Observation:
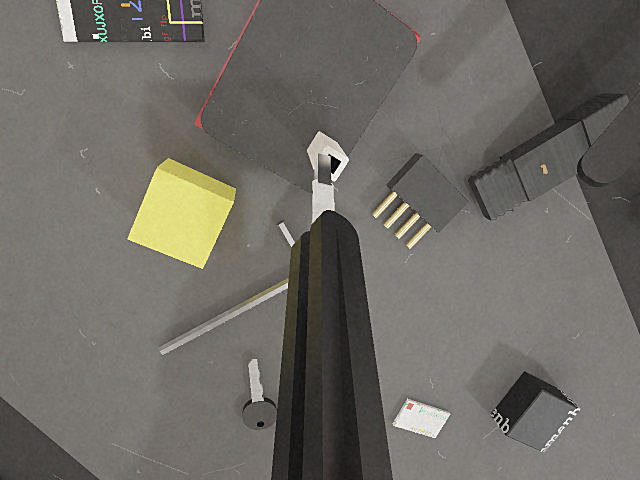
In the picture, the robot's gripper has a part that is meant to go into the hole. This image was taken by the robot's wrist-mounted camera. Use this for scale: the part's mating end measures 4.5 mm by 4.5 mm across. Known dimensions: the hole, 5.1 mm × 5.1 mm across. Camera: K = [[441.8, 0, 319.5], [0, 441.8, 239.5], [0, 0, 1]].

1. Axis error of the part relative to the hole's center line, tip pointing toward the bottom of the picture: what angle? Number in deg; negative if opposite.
-18
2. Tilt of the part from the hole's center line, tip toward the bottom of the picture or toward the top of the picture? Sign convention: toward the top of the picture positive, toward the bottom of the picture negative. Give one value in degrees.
18
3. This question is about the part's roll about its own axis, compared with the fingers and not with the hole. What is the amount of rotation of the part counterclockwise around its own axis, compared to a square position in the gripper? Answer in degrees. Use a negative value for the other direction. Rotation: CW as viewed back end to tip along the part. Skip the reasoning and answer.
20
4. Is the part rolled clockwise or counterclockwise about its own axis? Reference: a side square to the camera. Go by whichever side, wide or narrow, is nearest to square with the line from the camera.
clockwise
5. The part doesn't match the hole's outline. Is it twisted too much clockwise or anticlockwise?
anticlockwise
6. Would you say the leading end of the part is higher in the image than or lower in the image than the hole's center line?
higher
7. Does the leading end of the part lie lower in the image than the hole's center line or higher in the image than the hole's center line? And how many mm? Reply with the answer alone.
2.0 mm higher
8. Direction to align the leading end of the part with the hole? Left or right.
right
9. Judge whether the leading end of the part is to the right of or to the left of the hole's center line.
left
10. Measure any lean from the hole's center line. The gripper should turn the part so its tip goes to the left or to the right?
So the tip goes to the left.
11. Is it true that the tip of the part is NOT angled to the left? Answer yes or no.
yes
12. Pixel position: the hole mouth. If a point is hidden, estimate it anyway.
(331,164)
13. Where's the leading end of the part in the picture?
(322,159)
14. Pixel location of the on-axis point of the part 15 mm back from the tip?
(322,183)
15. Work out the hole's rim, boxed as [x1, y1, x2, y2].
[321, 154, 341, 173]
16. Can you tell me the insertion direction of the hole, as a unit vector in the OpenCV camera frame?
[-0.10, -0.39, 0.92]
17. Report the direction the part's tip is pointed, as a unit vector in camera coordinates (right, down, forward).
[-0.01, -0.66, 0.75]
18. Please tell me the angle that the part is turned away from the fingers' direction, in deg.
0
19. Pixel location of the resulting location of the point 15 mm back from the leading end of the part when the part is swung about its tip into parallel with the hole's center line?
(327,170)
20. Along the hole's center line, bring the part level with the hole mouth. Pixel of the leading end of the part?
(321,158)
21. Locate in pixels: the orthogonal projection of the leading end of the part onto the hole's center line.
(331,165)
